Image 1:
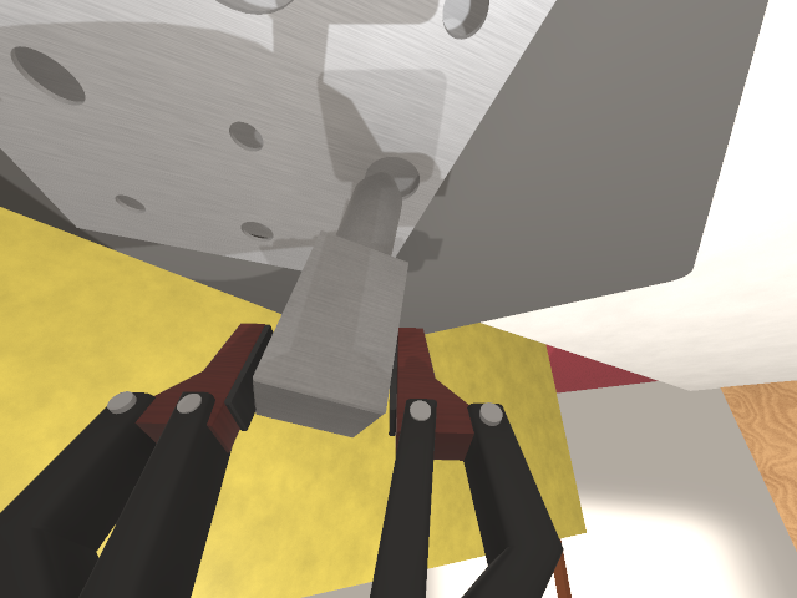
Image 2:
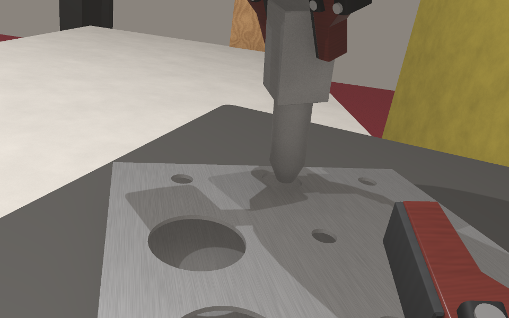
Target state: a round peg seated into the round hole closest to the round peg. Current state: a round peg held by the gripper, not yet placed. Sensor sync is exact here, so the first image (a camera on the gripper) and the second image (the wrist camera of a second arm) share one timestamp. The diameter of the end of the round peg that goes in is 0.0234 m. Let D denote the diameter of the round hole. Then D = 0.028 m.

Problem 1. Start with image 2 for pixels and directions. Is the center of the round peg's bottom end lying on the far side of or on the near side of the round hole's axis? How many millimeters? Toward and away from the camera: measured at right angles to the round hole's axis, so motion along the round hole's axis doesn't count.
Near side, 4.6 mm
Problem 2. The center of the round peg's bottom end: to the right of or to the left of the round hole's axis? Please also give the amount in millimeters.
Right, 2.1 mm
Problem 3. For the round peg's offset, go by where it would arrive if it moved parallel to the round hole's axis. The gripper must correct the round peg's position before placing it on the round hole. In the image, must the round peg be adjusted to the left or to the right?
To the left
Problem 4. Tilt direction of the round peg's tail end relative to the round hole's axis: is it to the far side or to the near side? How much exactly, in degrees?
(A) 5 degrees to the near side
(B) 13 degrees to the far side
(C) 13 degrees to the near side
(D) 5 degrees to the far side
C
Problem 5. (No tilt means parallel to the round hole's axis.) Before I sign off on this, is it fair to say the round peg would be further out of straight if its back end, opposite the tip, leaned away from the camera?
No
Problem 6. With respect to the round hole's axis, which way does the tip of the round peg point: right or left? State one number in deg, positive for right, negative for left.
4
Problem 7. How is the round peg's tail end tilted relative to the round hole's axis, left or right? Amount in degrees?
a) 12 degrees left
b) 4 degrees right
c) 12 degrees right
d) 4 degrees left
d
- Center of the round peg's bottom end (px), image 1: [382, 184]
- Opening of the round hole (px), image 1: [392, 181]
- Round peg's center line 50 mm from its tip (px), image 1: [362, 251]
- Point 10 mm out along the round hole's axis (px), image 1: [391, 195]
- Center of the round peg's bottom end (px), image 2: [285, 177]
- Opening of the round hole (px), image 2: [281, 180]
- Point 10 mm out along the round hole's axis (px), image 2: [284, 167]
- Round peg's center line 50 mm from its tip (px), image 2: [292, 111]
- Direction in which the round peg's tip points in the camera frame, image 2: [-0.04, 0.83, 0.56]
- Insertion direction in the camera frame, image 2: [-0.15, 0.92, 0.36]
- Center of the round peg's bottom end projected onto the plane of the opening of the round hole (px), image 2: [284, 183]
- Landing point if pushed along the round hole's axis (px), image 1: [382, 178]
